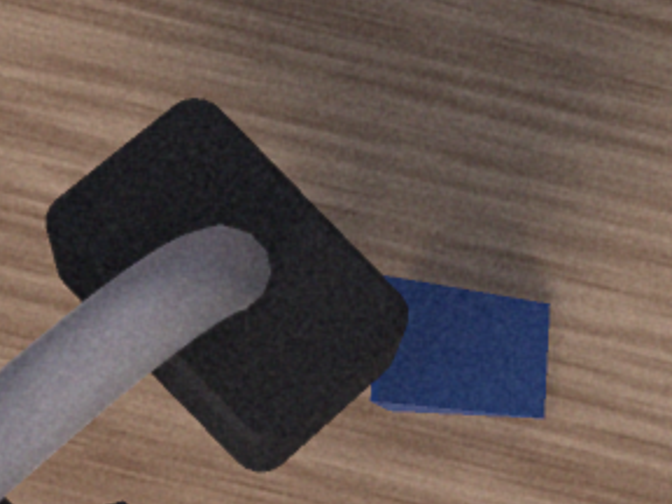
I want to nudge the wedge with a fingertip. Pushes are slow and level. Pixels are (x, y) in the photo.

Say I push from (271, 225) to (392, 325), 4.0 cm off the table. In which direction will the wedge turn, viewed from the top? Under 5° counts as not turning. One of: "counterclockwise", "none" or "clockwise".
none
